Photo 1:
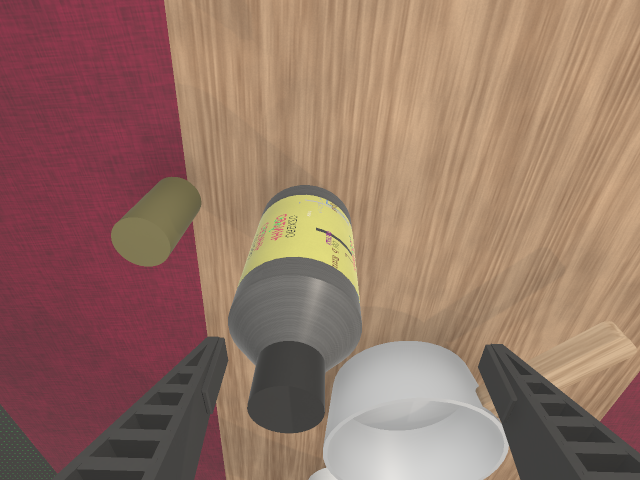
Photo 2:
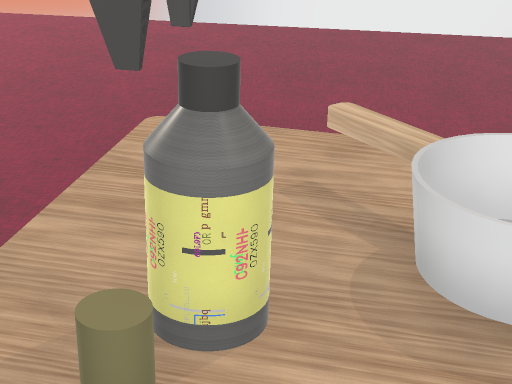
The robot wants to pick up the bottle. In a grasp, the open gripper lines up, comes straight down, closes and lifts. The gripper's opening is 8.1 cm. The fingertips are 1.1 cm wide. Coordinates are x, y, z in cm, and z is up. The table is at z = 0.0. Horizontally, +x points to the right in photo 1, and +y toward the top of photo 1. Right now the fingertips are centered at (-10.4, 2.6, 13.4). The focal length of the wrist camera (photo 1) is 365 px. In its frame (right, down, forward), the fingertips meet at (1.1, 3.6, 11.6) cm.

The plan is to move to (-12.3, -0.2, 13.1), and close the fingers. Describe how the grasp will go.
It's held firmly, and lifts cleanly.
